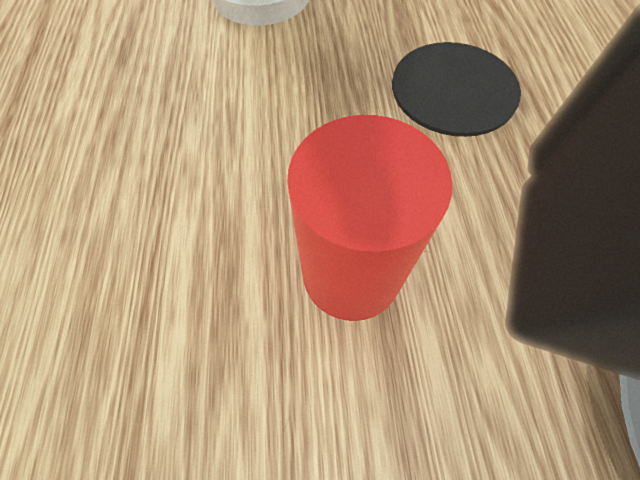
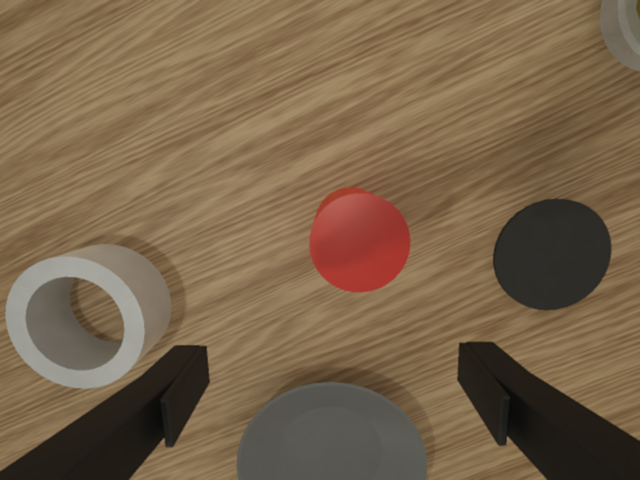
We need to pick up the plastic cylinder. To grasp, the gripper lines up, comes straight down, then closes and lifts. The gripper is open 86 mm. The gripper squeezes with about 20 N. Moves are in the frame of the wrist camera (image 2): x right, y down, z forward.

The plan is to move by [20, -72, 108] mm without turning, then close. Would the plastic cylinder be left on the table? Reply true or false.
true
